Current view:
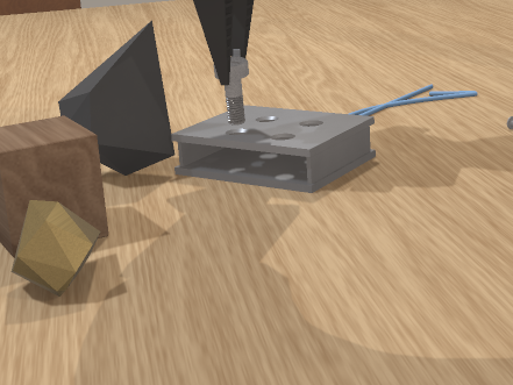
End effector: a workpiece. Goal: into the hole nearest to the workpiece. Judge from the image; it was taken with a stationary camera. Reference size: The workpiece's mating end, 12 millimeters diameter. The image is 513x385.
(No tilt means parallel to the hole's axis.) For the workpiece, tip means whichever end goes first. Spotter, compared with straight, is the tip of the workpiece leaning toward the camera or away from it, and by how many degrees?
Away from the camera, 9°
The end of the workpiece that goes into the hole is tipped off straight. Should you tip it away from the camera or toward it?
toward
